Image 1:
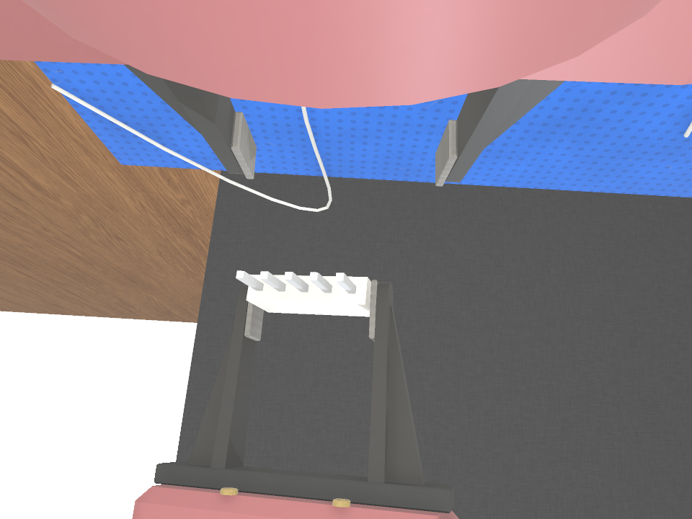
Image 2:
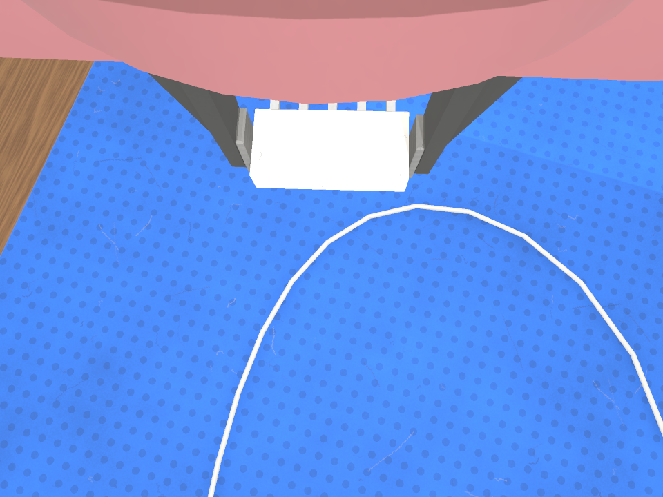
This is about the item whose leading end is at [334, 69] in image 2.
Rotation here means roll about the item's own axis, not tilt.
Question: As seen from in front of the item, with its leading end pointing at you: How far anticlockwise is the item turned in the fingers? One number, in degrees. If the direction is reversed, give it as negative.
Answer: -2
